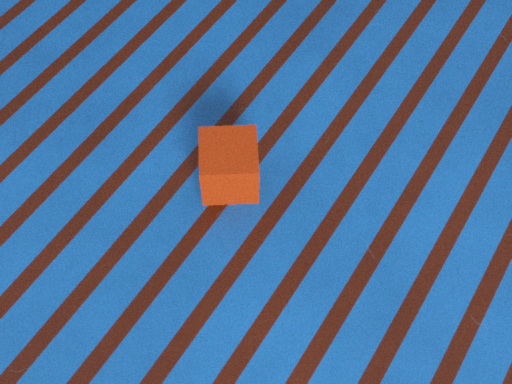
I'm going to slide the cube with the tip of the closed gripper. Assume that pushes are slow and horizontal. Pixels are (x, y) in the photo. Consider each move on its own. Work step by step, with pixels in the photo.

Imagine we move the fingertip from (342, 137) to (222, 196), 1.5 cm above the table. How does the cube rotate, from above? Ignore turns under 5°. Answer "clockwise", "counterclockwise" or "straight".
Center of mass: (229, 165)
Looking along the push, its line passes 1.4 cm left of the center of mass.
Pushing on the left turns it clockwise.
Answer: clockwise

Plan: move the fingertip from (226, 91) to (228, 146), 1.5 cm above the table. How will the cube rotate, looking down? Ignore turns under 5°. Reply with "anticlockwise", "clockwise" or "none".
Center of mass: (229, 165)
The line of the push goes through the center of mass.
That leaves almost no lever to turn it.
Answer: none
